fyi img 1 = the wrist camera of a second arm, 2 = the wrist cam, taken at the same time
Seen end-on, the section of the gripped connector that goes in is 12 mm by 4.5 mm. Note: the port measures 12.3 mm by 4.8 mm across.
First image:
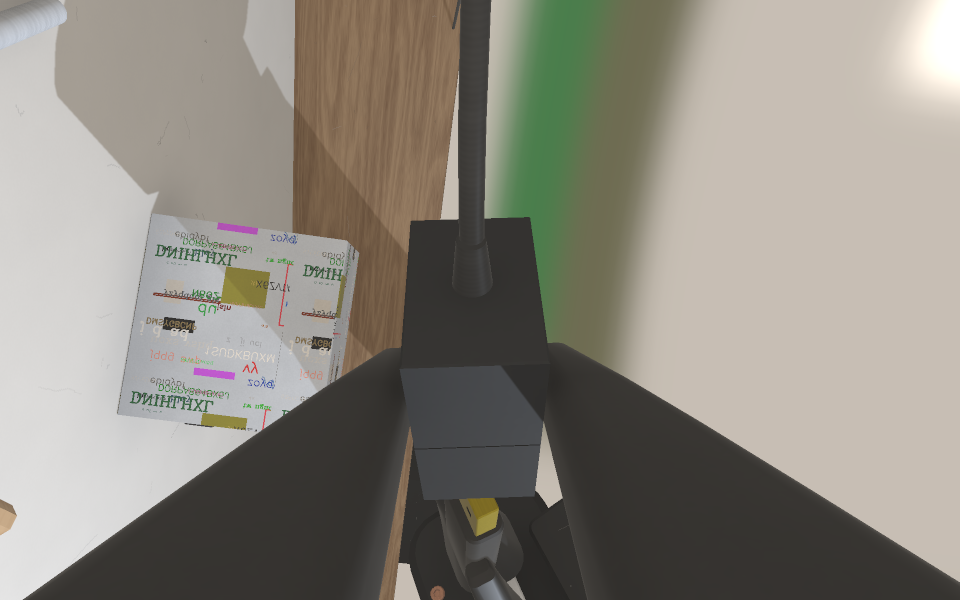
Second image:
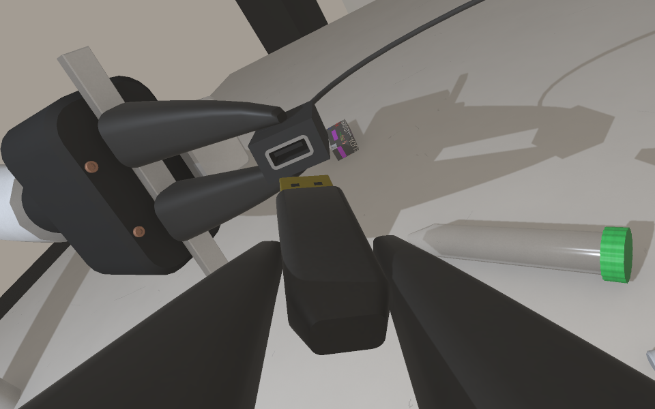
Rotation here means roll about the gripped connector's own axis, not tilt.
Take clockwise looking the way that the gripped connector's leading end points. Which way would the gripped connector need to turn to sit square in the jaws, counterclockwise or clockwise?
counterclockwise

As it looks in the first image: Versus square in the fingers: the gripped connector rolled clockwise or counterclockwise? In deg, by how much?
counterclockwise, 2°
